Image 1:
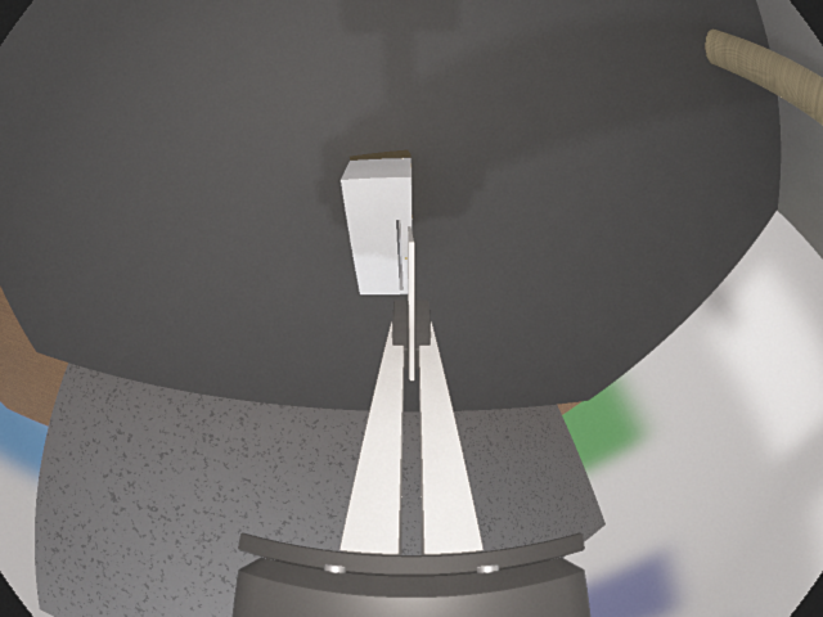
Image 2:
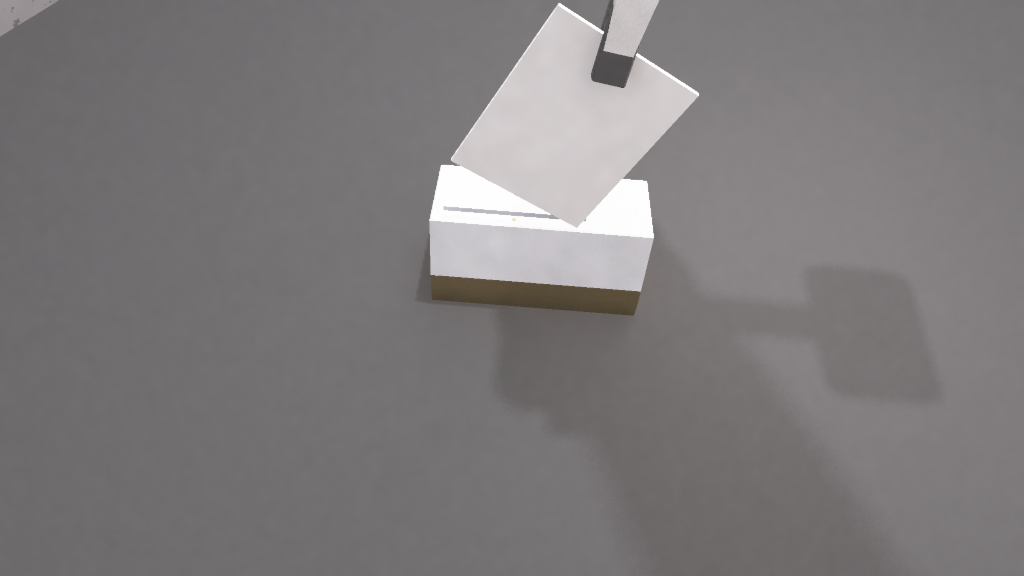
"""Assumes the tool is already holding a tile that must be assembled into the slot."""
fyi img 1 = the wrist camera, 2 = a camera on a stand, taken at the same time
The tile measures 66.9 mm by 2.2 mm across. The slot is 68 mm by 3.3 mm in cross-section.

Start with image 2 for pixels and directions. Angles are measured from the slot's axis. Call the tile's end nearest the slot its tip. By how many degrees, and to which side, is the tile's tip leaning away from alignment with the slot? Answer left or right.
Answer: 28 degrees, left

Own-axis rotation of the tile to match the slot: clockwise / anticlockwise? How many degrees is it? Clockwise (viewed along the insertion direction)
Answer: 1° anticlockwise

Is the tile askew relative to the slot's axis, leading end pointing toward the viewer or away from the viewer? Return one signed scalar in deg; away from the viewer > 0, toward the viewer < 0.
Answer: 2

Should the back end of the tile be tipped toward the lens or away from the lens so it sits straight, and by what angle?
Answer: Away from the lens, 2°

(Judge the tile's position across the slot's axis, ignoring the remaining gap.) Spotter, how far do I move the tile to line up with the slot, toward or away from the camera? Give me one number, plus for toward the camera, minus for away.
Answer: -7.1 mm

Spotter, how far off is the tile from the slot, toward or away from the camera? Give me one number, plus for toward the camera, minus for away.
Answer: +7.1 mm
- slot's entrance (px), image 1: (400, 258)
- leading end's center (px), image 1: (409, 273)
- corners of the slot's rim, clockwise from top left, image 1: (395, 219), (400, 219), (403, 290), (399, 290)
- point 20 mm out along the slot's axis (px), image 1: (399, 276)
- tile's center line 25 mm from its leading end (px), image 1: (409, 282)
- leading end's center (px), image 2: (515, 194)
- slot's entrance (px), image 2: (514, 213)
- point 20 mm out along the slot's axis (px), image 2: (517, 179)
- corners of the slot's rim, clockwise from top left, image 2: (443, 205), (586, 217), (586, 221), (442, 210)
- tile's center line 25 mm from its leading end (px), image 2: (546, 156)
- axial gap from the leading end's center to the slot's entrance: 16.8 mm
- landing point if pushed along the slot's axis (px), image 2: (513, 223)
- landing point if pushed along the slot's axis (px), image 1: (409, 258)
